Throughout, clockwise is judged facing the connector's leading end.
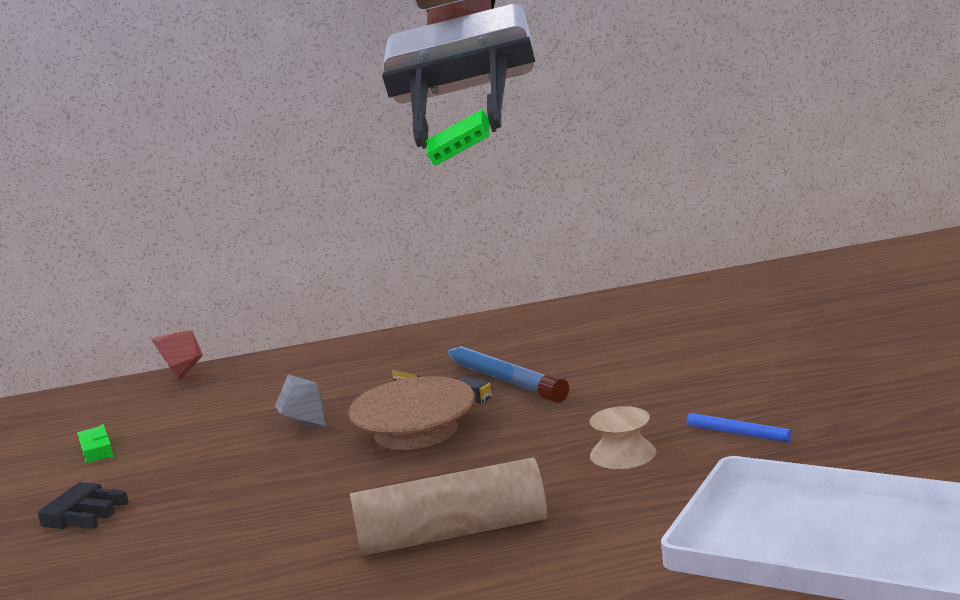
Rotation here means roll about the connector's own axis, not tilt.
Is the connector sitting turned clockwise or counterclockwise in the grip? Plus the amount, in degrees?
Counterclockwise, 16 degrees
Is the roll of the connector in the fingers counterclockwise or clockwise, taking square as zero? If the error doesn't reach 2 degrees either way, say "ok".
Counterclockwise
